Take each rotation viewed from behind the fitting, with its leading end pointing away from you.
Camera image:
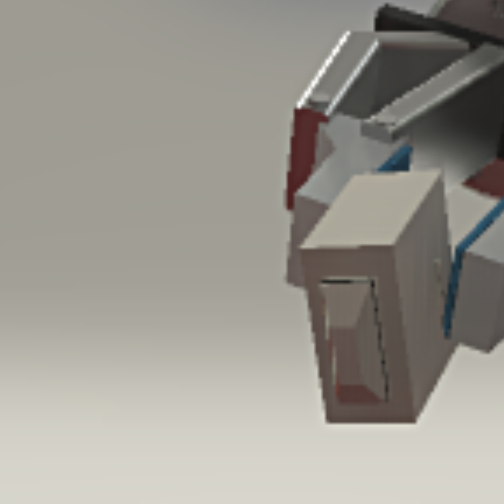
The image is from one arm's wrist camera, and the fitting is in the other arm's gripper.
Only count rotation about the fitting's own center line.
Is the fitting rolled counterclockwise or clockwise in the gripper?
clockwise

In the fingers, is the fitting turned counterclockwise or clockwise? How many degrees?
17.0 deg clockwise
